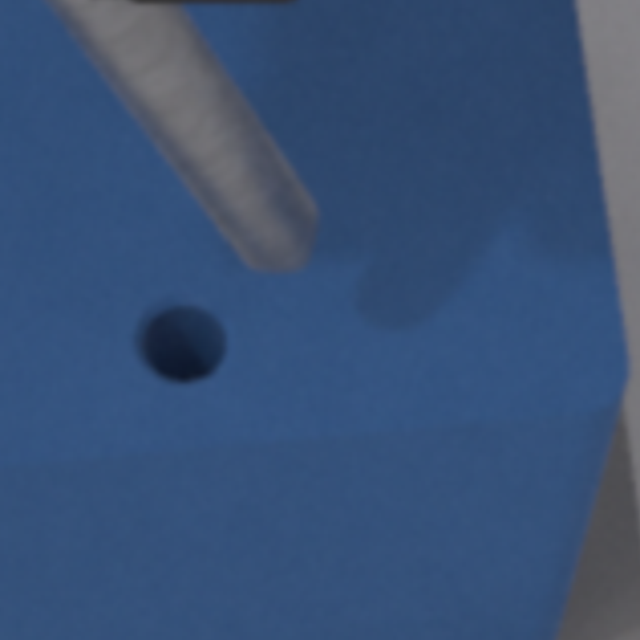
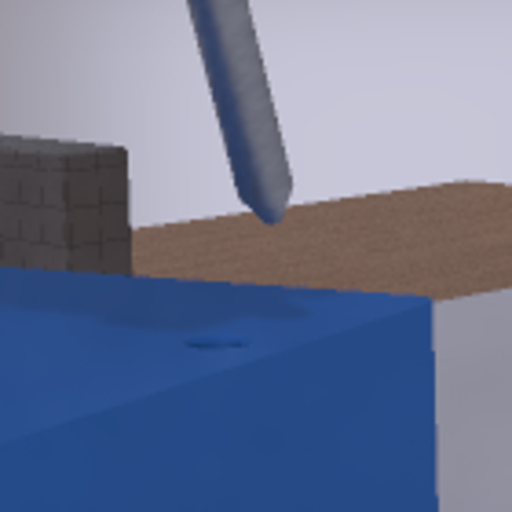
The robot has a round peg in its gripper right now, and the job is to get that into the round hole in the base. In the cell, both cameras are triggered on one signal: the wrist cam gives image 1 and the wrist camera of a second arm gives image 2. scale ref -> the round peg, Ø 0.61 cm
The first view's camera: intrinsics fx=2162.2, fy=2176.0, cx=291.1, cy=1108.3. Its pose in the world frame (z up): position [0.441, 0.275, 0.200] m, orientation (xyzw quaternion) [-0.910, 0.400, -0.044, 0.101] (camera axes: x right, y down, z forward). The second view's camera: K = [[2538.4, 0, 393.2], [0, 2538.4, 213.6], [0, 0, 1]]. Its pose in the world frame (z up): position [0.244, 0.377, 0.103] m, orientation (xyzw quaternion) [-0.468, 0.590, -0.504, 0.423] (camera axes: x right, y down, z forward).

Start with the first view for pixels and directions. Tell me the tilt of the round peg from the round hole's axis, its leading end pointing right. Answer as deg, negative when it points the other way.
22
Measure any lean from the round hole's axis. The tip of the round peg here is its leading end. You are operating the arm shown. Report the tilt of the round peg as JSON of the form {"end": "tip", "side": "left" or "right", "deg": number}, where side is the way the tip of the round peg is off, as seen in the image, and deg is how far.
{"end": "tip", "side": "right", "deg": 22}
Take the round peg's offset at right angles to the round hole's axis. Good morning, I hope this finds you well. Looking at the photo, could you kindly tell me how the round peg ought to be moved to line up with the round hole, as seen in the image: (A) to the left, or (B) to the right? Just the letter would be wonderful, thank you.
A
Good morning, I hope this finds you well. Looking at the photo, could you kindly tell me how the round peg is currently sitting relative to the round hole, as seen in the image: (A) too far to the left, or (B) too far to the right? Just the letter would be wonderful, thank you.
B
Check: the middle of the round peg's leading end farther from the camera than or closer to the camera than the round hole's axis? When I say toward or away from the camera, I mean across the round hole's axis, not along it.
Closer
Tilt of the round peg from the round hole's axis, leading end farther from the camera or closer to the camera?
Farther
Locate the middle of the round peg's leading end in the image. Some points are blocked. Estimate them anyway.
(296, 257)
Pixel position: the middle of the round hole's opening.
(184, 339)
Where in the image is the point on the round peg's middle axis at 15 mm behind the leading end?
(208, 134)
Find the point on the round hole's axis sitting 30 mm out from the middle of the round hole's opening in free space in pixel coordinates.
(160, 61)
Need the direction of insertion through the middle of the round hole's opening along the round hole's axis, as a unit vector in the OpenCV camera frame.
[0.00, 0.22, 0.98]
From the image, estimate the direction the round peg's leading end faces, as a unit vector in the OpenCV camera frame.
[0.37, 0.16, 0.92]
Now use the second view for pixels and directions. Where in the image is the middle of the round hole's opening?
(218, 342)
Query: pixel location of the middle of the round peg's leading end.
(273, 219)
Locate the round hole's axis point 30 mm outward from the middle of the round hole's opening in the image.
(207, 54)
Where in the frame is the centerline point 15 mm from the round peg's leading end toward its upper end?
(240, 93)
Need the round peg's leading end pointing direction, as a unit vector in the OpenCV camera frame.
[0.20, 0.87, 0.45]
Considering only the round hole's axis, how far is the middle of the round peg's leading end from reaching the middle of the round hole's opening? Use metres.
0.012 m
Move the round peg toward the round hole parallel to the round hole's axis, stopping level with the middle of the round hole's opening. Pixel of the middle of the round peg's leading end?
(277, 330)
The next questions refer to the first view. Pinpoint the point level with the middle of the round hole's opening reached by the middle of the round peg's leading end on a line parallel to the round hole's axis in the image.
(296, 353)
